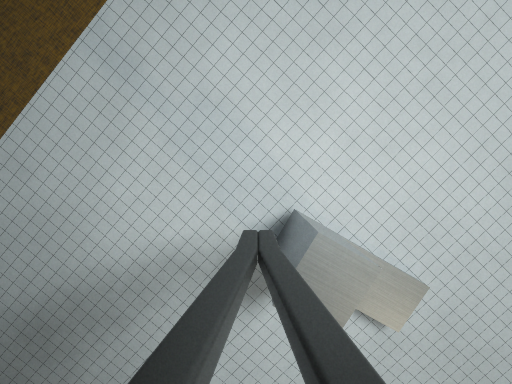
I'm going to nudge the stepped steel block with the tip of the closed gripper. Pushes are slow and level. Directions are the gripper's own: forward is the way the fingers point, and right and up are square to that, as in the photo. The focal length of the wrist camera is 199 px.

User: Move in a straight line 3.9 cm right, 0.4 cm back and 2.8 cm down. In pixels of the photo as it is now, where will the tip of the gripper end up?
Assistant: (321, 282)

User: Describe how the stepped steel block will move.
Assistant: It slides along with almost no turn.
